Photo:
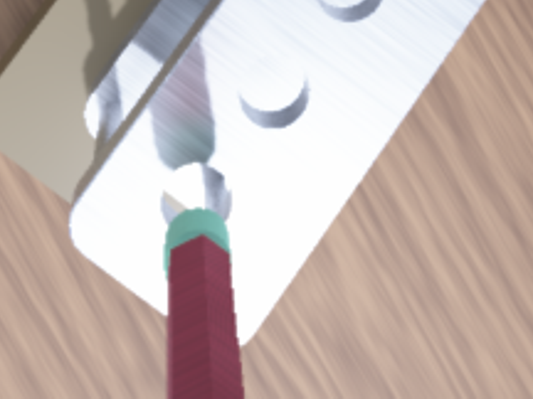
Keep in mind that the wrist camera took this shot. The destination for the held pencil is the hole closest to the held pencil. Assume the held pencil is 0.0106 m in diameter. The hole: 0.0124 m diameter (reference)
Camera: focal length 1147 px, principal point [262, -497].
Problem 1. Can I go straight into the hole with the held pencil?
Yes. It's lined up and straight, so guide it straight in.

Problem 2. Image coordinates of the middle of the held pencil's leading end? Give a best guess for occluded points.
[196, 238]

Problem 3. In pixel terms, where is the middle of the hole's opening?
[196, 202]

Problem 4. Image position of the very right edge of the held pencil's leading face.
[223, 235]

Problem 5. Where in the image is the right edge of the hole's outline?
[233, 198]

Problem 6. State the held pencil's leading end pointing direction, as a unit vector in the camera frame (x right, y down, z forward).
[-0.08, 0.08, 0.99]

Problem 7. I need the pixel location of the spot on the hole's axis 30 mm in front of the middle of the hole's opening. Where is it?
[202, 312]

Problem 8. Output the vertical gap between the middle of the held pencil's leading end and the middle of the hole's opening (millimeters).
11.0

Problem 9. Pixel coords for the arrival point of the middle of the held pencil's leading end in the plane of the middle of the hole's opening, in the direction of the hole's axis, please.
[194, 202]

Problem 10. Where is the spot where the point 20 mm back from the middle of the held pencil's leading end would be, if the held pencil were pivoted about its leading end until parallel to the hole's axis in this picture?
[200, 317]

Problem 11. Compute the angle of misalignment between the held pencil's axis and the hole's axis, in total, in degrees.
0
